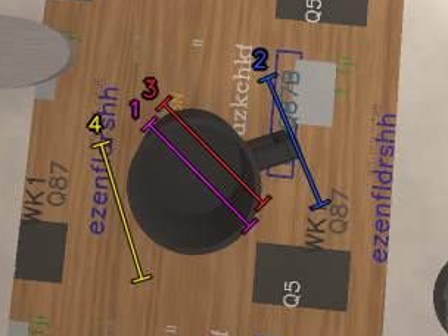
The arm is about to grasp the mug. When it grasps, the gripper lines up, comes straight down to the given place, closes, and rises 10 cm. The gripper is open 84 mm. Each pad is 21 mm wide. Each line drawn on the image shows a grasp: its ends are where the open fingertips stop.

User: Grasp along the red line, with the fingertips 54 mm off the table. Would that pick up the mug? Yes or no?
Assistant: Yes
